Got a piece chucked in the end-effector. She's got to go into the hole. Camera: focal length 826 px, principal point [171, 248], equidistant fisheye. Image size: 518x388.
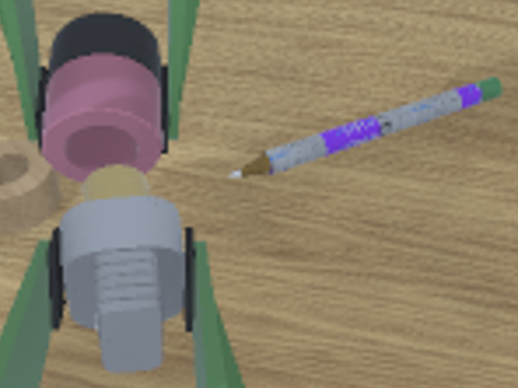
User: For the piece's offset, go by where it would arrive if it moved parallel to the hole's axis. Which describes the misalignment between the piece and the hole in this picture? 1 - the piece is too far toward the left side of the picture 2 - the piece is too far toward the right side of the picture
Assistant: 2
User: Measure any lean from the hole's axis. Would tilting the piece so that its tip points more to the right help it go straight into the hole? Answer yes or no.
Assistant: yes
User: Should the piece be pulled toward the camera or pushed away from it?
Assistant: pulled
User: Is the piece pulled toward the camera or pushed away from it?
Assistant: pushed
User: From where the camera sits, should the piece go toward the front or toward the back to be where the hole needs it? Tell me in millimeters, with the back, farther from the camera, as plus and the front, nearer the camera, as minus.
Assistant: -8 mm
